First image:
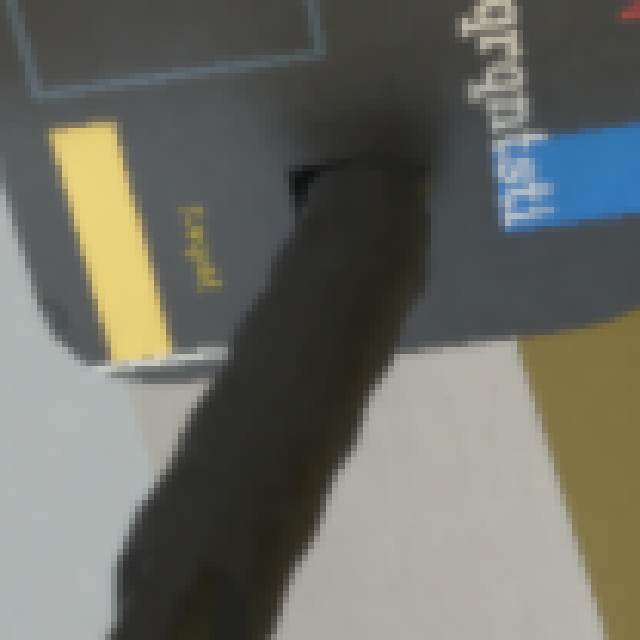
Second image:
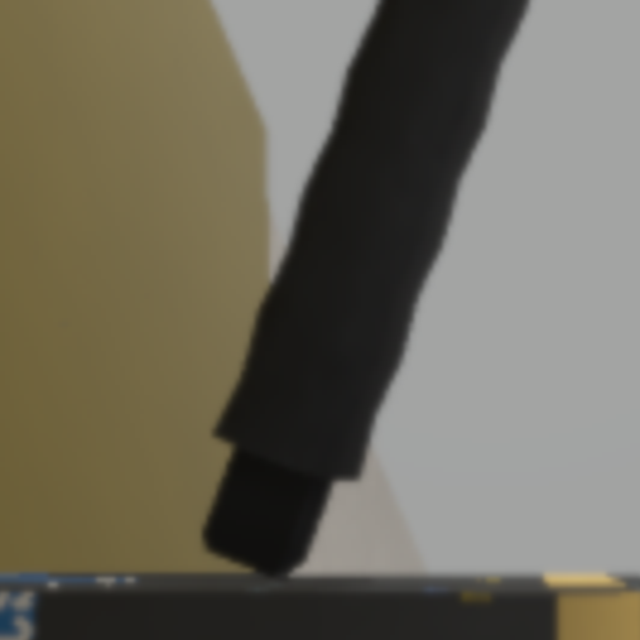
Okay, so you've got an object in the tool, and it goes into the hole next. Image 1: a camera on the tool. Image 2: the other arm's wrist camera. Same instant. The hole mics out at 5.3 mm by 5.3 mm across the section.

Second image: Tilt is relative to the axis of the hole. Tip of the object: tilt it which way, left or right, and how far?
18° to the right
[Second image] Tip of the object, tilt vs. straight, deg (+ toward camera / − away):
-8°
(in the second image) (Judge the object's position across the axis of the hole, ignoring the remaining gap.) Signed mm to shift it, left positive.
-4.0 mm
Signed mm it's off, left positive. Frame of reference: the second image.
4.0 mm
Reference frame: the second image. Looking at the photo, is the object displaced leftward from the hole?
Yes
